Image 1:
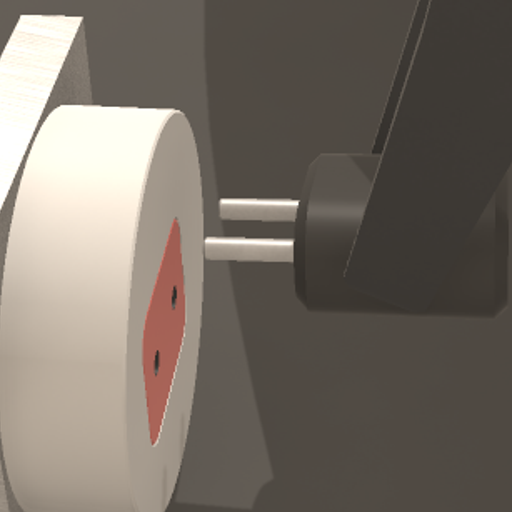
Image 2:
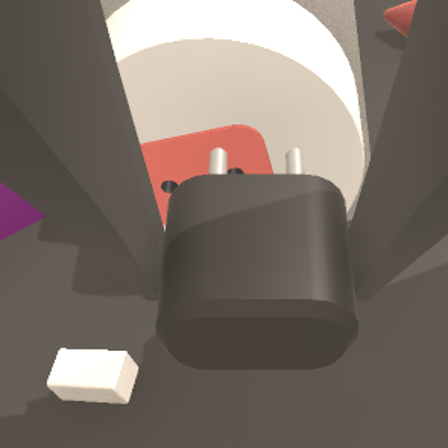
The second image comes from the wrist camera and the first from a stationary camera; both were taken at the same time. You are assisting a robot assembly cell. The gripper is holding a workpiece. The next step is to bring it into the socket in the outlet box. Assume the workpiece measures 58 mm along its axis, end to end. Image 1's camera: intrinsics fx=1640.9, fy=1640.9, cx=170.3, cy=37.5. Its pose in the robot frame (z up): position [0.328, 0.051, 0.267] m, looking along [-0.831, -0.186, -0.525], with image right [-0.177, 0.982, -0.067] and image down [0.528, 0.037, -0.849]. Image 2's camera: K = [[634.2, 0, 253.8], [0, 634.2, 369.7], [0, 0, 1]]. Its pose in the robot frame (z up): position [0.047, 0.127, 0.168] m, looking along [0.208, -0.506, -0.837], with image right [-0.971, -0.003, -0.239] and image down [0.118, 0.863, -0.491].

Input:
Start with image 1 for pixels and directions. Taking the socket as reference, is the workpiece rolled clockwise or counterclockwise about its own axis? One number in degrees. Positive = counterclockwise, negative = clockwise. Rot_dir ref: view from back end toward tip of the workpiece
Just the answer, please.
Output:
-13.8
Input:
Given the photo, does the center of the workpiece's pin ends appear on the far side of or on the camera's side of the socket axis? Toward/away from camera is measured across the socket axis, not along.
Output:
far side
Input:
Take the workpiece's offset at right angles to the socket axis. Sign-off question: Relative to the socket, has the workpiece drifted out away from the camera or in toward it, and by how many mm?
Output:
Out away from the camera, 6.4 mm
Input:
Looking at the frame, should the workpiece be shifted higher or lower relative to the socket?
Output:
Lower
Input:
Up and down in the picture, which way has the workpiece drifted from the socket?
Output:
Up
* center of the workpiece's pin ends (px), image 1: (212, 227)
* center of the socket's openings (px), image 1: (165, 329)
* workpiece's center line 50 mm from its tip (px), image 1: (464, 234)
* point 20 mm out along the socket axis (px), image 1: (267, 336)
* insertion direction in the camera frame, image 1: [-0.98, -0.04, 0.19]
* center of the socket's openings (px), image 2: (202, 181)
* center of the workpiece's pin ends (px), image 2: (256, 154)
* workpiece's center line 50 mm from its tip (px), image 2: (257, 313)
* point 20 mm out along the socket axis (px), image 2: (198, 235)
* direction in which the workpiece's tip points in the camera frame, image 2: [0.00, -0.85, 0.53]
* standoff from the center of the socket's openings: 6.9 mm
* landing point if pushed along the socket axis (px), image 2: (256, 135)
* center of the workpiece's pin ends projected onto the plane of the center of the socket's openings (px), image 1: (178, 225)
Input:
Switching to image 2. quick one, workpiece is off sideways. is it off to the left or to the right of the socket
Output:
to the right
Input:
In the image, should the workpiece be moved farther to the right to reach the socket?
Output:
No
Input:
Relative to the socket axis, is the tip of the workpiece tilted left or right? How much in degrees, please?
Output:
left, 0.1°
